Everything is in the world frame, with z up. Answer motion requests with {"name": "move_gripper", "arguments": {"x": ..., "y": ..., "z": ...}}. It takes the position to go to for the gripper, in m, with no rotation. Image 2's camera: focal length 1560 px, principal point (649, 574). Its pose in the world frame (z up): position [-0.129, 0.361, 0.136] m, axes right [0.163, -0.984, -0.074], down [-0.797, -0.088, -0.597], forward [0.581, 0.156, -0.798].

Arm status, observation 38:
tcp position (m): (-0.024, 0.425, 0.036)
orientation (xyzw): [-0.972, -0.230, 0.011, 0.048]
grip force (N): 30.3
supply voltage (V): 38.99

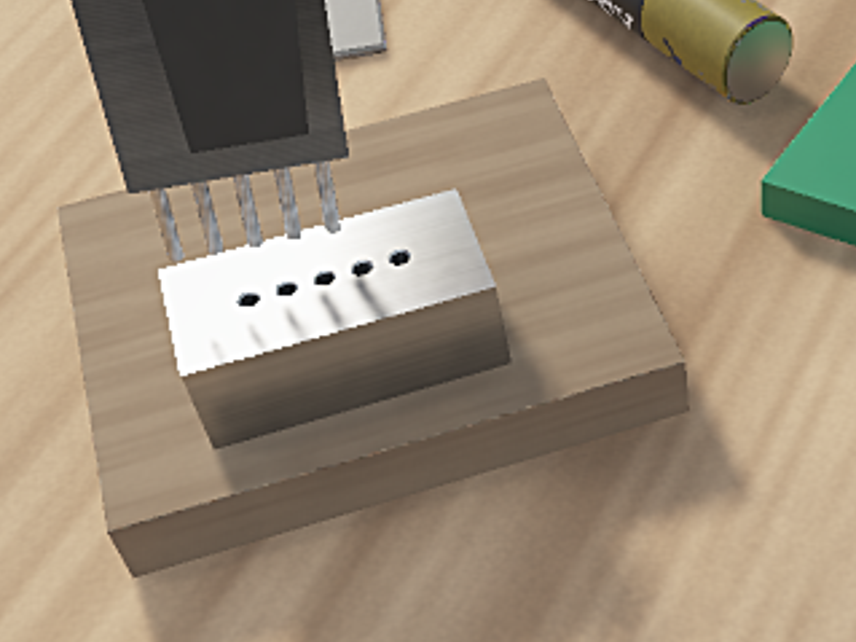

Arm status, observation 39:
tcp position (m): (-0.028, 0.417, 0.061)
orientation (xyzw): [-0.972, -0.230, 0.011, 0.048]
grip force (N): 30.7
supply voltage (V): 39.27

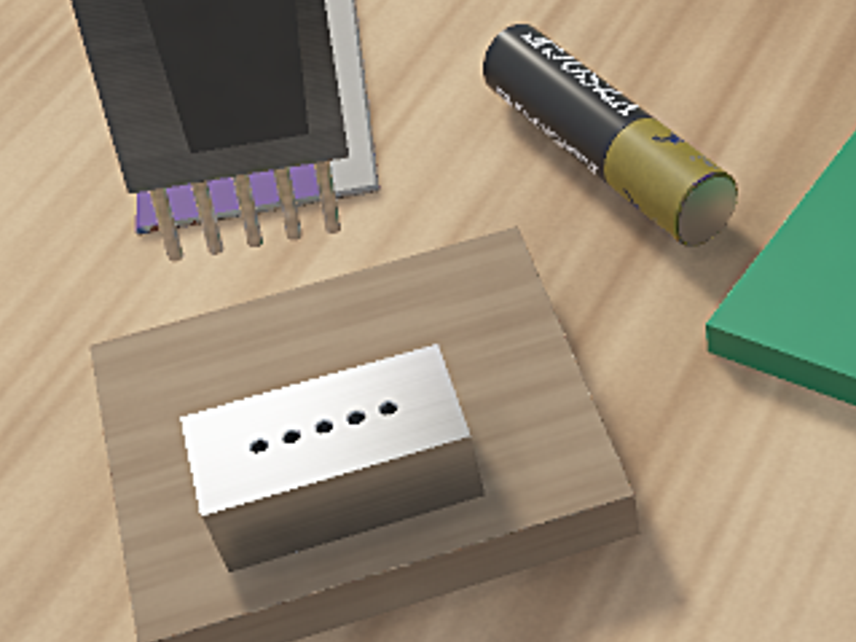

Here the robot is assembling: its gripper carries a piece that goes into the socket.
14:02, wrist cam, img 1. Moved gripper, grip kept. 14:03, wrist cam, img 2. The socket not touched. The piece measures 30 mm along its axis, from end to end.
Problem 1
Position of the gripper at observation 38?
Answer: (-0.024, 0.425, 0.036)

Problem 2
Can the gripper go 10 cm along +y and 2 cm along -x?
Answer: {"name": "move_gripper", "arguments": {"x": -0.048, "y": 0.517, "z": 0.061}}
